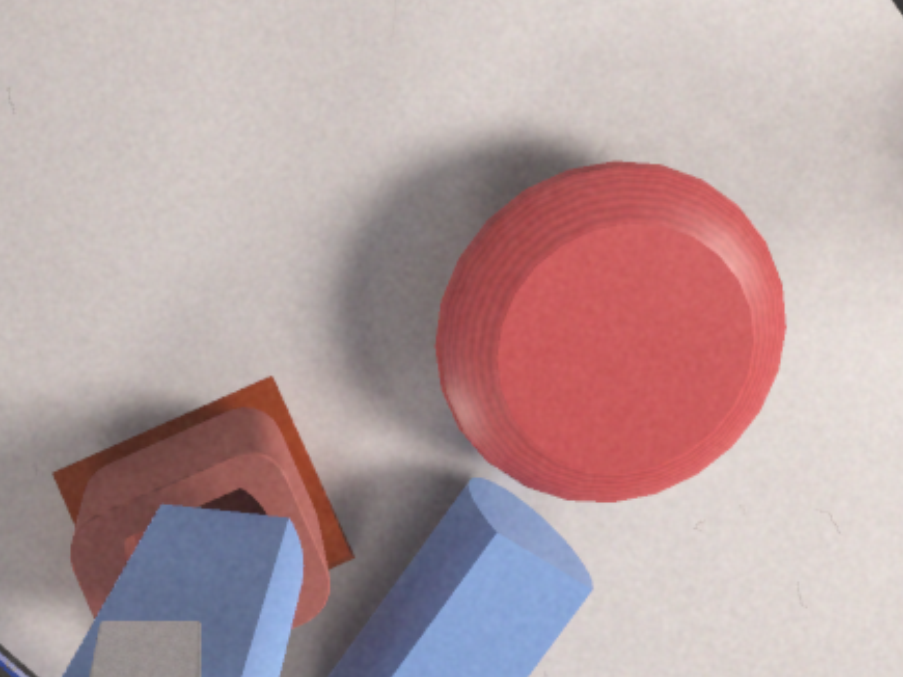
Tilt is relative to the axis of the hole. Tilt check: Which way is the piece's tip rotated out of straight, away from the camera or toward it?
The tip is rotated 2° away from the camera.
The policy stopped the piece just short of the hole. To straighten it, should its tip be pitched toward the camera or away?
Its tip should be pitched toward the camera.
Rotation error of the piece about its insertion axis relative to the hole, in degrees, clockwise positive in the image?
+24
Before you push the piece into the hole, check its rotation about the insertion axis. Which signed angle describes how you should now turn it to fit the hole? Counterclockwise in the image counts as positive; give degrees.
+24°
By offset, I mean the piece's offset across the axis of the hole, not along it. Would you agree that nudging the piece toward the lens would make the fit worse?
Yes
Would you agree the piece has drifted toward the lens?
Yes
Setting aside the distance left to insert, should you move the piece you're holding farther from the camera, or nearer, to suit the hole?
Farther
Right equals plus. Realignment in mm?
-4.0 mm
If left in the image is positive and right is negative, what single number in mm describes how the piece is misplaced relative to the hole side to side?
-4.0 mm
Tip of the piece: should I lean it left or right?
Left.
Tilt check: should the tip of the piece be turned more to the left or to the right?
left
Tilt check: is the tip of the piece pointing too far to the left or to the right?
right
